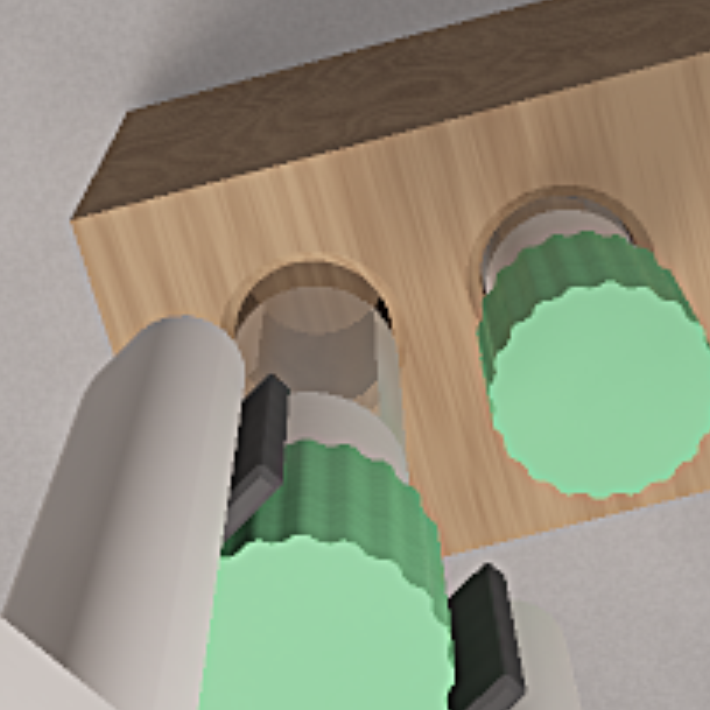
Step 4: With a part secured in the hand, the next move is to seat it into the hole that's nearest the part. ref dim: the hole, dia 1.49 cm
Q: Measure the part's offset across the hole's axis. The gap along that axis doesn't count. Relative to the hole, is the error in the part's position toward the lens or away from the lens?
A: Toward the lens
